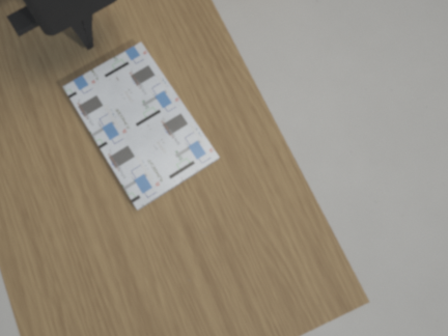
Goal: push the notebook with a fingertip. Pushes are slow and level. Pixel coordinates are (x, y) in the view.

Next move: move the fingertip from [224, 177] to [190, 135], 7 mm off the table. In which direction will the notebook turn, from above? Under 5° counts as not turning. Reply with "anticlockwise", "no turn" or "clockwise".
anticlockwise
